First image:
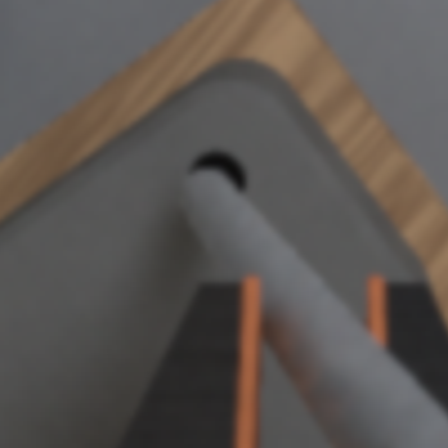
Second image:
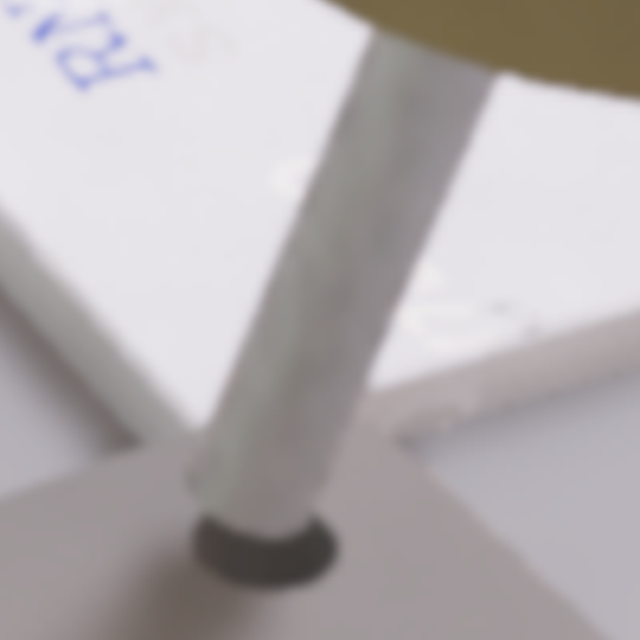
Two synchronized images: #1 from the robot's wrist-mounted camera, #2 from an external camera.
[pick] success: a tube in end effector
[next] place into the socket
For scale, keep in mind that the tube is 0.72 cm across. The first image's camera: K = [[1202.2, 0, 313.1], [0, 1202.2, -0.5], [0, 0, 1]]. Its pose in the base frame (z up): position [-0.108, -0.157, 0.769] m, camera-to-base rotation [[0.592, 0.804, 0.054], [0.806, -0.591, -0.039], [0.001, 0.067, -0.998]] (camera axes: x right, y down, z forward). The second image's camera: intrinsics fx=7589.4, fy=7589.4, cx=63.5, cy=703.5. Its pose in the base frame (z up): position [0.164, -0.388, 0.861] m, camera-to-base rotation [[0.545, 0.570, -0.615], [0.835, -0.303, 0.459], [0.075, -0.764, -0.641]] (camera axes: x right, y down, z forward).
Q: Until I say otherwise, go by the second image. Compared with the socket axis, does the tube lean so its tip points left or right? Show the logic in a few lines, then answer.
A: Tip at x=249, y=492
20 mm back along its center line: x=373, y=199
If it were straight, that would be at x=284, y=190
The difference has a component of 89.5 px right
At about 19.32 px/mm, that's 89.5 / 19.32 = 4.6 mm
Its rear end leans asin(4.6 / 20) = 13° that way, so its tip points left
Answer: left
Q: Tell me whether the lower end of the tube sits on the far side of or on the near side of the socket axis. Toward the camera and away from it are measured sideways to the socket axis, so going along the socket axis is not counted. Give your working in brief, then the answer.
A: The second image: tip at x=249, y=492, socket at x=264, y=544
The first image: tip at x=205, y=195, socket at x=216, y=179
Let g be the gap along the axis, d the offset away from the second image's camera, and s the offset to the right in the second image
s ≈ -1.2 mm
In the second image it looks 2.6 mm out along the axis: 0.78 g + 0.62 d = 2.6
In the first image it looks 2.5 mm out along the axis: 0.23 g - 0.93 d - 0.3 s = 2.5
Solving: g = 4.3 mm, d = -1.2 mm
Answer: near side
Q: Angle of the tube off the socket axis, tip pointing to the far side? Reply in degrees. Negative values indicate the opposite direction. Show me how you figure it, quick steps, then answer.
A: If it were straight, the tube would be seen about 52° from end-on
It's seen about 55° from end-on
Its rear end leans 55 - 52 = 3° to the far side, so its tip points to the near side
Answer: -3
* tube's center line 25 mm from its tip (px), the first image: x=237, y=237
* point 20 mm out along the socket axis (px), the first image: x=203, y=215
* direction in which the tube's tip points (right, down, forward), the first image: [-0.23, -0.03, 0.97]
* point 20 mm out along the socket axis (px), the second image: x=300, y=246
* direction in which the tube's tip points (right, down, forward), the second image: [-0.31, 0.74, 0.60]
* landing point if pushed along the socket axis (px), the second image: x=241, y=556
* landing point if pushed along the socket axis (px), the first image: x=208, y=188
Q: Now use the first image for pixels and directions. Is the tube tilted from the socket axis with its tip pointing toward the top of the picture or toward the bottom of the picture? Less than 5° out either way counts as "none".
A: none
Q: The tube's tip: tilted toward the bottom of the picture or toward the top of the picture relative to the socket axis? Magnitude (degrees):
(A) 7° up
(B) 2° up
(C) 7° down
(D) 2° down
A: D
